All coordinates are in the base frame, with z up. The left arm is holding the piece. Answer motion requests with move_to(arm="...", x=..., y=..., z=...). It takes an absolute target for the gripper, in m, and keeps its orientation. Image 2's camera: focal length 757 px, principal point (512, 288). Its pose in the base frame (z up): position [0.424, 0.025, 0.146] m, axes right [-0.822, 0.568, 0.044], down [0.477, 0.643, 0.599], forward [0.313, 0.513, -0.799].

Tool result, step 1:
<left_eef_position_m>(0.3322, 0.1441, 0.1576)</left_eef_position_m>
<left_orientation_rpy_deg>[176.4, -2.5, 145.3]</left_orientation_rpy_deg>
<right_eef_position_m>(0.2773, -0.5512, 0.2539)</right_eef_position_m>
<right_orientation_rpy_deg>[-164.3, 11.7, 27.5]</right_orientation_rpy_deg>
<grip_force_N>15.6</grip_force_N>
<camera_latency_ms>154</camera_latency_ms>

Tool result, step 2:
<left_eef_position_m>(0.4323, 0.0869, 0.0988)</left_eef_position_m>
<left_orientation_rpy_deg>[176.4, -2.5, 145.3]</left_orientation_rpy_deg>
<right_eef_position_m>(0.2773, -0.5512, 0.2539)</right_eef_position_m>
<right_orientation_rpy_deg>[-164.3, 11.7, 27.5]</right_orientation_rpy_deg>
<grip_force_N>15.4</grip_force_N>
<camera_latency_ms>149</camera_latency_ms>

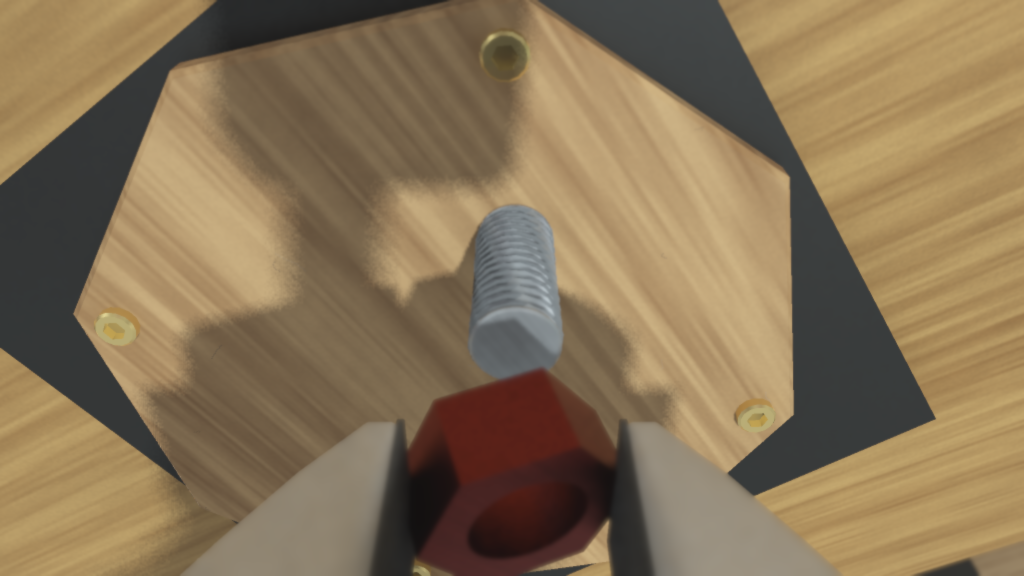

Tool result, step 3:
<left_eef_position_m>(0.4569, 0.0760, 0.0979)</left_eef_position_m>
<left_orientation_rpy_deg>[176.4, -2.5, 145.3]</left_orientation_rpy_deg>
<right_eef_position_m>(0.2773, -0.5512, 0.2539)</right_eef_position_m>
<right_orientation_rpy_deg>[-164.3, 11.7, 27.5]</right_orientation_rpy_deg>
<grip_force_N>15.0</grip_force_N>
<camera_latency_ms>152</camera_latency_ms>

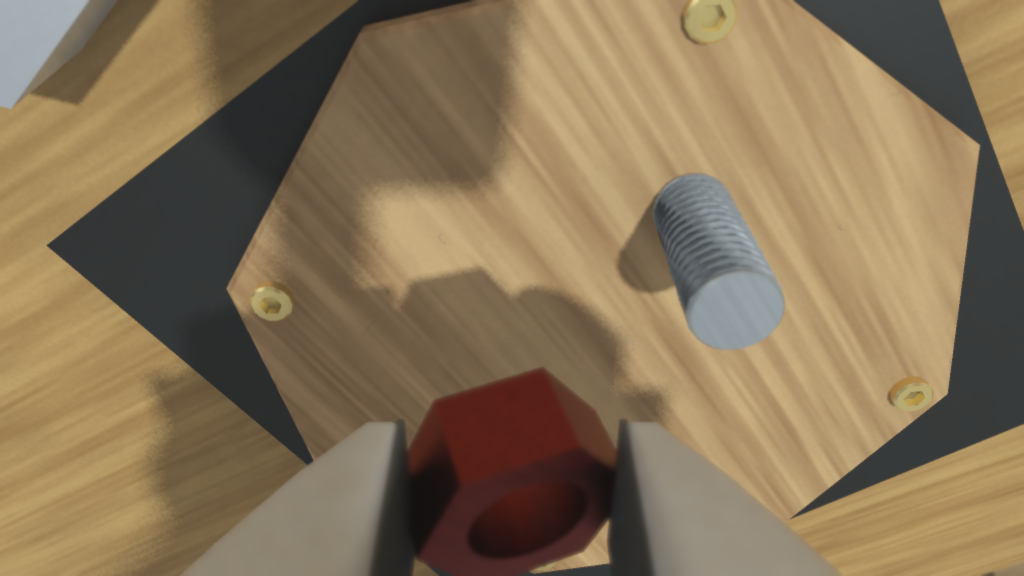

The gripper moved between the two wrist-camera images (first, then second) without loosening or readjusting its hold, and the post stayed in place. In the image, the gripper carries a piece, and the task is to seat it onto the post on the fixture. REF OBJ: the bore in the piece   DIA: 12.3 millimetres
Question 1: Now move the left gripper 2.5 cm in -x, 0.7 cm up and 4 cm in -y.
move_to(arm="left", x=0.4319, y=0.0360, z=0.1049)
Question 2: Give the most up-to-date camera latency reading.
152 ms
